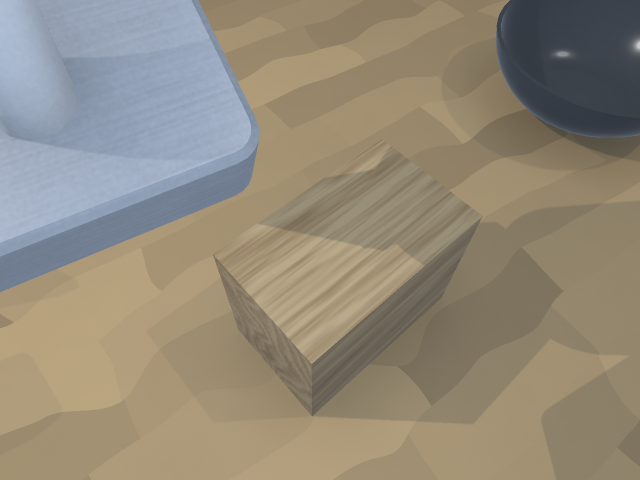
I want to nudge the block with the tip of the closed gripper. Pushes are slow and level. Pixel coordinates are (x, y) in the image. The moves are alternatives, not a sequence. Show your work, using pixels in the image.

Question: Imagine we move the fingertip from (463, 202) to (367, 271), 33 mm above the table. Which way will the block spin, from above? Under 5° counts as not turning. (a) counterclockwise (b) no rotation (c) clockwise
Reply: Center of mass: (346, 279)
The line of the push goes through the center of mass.
That leaves almost no lever to turn it.
Answer: b

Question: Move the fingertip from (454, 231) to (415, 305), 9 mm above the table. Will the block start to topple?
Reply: Center of mass: (346, 279)
The push is 9 mm up, and the edge of the base is 53 mm past the center of mass.
Tipping takes table friction over about 5.9, and most tables have less.
Answer: No

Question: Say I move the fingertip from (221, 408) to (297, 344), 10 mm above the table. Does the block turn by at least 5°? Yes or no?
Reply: Center of mass: (346, 279)
The line of the push goes through the center of mass.
That leaves almost no lever to turn it.
Answer: No
